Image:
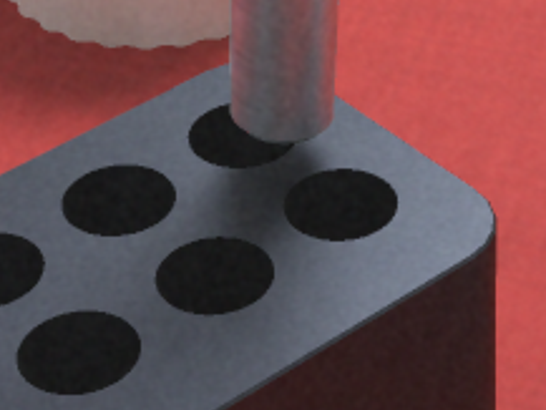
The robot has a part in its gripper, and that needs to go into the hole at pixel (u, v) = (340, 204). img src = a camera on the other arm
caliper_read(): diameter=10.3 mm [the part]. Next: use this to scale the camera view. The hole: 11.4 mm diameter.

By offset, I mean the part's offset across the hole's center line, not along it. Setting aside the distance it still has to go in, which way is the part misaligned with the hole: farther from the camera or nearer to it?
Farther

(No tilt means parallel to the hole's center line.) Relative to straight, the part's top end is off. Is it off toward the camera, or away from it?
away

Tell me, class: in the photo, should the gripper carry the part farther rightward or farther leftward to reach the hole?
It should carry it farther rightward.

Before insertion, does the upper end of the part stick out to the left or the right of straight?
right

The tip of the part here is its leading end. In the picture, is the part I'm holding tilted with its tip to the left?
Yes

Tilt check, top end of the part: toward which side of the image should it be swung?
Left
